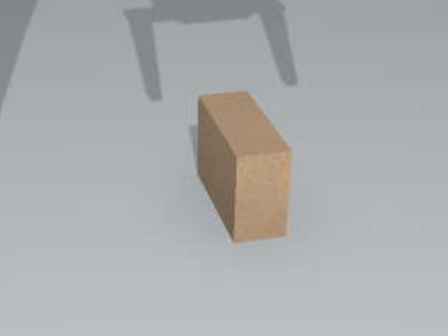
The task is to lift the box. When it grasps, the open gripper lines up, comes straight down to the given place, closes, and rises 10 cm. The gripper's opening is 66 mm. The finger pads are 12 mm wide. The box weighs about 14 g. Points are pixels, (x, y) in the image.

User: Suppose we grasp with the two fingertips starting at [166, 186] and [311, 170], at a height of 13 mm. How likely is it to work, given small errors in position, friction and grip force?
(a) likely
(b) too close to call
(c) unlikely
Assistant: a
